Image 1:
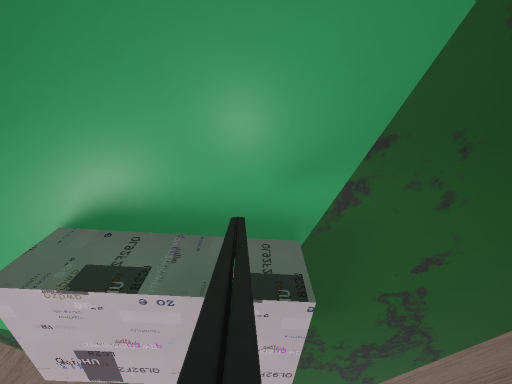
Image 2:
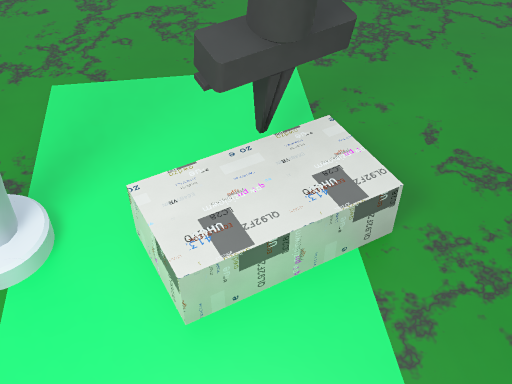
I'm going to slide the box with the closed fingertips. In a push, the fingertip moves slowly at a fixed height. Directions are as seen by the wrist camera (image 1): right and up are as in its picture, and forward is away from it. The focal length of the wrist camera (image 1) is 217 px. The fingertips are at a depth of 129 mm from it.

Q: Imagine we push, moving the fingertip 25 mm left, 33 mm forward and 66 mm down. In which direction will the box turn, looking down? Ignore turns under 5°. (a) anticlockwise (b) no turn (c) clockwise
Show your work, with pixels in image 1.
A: The push goes from (238, 220) to (208, 303).
In image 1, it goes mostly down.
The center of mass is at (175, 308). Projected to the push's height, it's at (174, 312).
The push's line passes right of the center of mass.
Pushing down, right of the center of mass, turns it clockwise.
Answer: c
